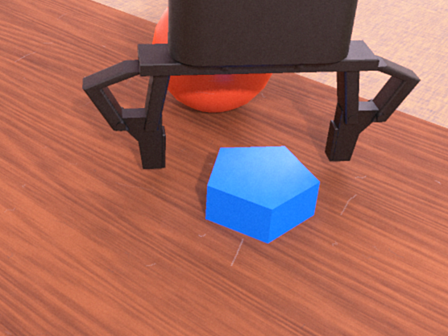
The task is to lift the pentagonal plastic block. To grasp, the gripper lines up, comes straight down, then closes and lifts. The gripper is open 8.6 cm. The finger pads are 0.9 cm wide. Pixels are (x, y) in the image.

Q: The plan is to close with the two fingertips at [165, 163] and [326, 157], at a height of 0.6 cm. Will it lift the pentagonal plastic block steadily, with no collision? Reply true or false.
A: false
